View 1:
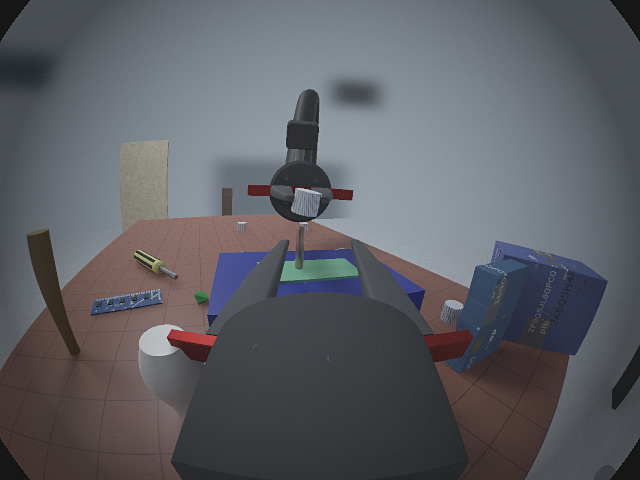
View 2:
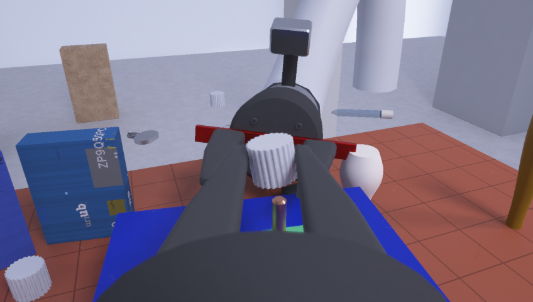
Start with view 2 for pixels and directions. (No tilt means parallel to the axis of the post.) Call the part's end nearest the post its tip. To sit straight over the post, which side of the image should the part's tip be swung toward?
Left
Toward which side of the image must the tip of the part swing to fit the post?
Left
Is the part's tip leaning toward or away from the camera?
It's leaning toward the camera.
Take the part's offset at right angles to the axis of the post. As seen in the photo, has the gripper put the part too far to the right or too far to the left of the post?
It has put it too far to the left.
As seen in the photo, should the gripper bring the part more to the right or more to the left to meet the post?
It should bring it more to the right.
